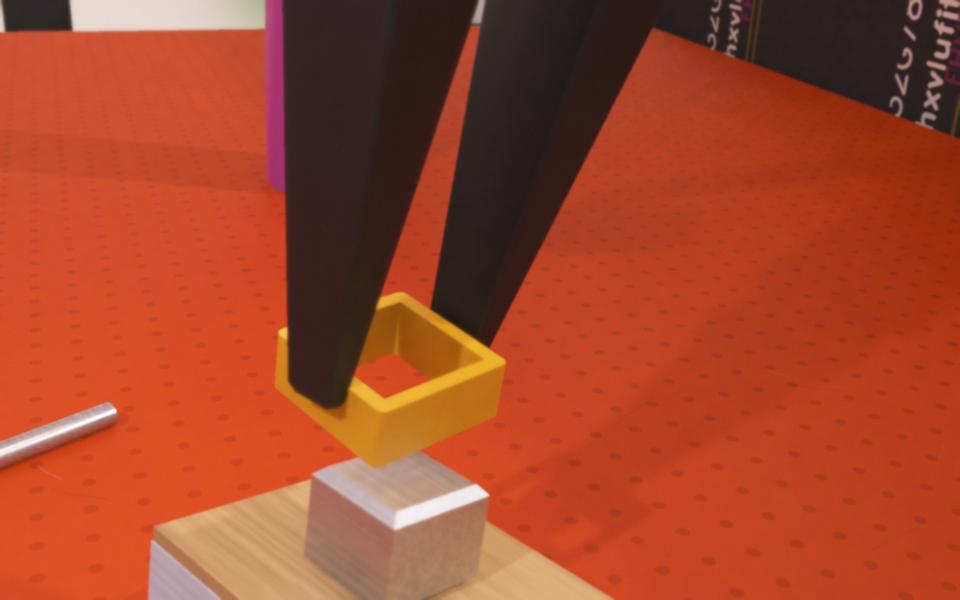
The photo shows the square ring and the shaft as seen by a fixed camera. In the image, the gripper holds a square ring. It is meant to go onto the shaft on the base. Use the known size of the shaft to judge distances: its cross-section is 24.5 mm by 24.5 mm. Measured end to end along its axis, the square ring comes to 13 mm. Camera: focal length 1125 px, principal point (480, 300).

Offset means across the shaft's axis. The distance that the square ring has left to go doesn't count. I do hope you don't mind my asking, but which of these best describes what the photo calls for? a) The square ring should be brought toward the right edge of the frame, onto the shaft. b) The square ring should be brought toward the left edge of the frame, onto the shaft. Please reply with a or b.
a

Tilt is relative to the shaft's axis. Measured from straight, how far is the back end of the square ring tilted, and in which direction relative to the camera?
10.9°, toward the camera

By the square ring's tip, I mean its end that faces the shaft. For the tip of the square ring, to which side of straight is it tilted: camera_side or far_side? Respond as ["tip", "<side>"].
["tip", "far_side"]

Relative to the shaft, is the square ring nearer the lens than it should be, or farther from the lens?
Farther

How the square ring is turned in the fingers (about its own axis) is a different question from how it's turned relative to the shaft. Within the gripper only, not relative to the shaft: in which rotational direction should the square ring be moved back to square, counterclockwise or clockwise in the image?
Counterclockwise

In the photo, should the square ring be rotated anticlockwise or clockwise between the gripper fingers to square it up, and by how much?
It should be rotated 4.3° anticlockwise between the fingers.

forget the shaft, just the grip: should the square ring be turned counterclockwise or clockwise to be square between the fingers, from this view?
counterclockwise
